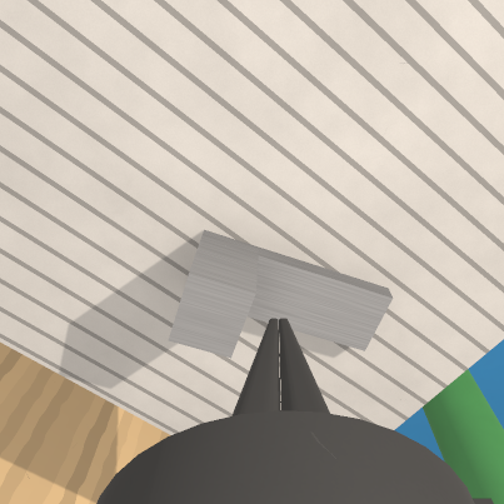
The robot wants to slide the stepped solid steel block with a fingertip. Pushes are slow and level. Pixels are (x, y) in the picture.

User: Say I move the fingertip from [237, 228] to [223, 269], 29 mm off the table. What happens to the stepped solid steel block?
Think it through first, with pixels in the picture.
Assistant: In the picture, it goes mostly down.
The center of mass is at [253, 294]. Projected to the push's height, it's at [253, 299].
The push's line passes left of the center of mass.
Pushing down, left of the center of mass, turns it counterclockwise.
Answer: It slides, and turns counterclockwise by about 15° (seen from above).
